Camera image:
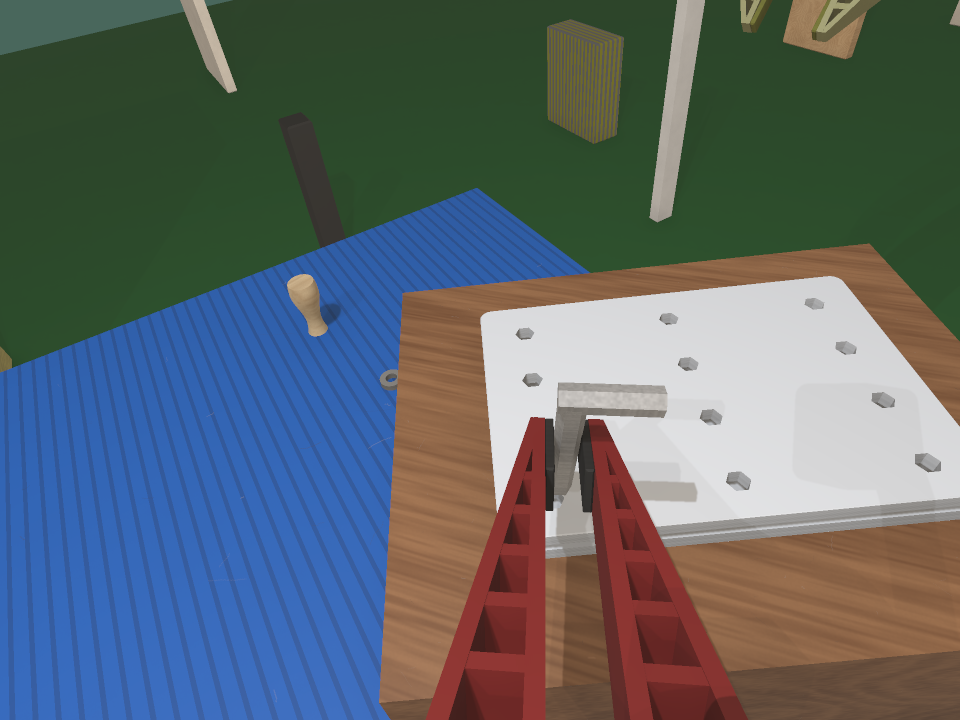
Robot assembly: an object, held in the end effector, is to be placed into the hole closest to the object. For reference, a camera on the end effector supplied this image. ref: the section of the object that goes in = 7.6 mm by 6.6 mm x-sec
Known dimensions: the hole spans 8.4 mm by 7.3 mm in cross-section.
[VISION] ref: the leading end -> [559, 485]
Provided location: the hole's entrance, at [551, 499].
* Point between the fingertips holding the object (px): [565, 438]
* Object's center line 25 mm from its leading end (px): [564, 455]
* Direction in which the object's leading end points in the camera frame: [0.06, 0.52, 0.85]
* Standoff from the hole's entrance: 9.3 mm
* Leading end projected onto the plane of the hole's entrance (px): [559, 501]
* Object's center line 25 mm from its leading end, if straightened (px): [560, 438]
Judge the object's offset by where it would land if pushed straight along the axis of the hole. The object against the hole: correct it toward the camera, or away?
away
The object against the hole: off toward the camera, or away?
toward the camera
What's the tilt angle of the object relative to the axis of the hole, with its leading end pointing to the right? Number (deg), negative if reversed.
-3
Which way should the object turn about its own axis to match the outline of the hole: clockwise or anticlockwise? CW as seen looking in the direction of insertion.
Anticlockwise
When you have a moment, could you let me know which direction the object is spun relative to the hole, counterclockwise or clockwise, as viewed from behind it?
Clockwise
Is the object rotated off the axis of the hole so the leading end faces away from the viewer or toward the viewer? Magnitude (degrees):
Away, 13°
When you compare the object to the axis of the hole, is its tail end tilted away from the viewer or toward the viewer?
Toward
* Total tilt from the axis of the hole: 13°
